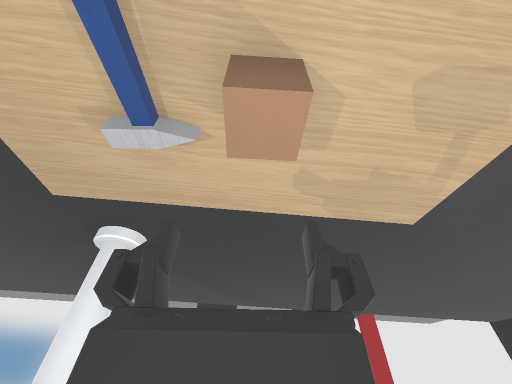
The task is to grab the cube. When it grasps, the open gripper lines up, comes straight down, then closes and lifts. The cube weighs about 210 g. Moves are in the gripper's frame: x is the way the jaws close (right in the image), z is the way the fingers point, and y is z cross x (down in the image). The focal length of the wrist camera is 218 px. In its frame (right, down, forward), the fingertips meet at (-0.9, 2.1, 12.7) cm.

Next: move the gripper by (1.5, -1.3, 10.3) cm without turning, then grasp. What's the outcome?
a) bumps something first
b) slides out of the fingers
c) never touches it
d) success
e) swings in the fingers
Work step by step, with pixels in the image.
Open fingertips: (221, 114) and (308, 115)
Their height above the table: 4.0 cm
Way in: clear.
The fingers overlap it by 2.2 cm from their tips.
Width at the pads: 6.2 cm
Once gripped, the pads press on it head-on.
Weight: about 210 g
Center of mass: (264, 109), 0.0 cm horizontally from the middle of where it's gripped
The pads can hold that.
Answer: d
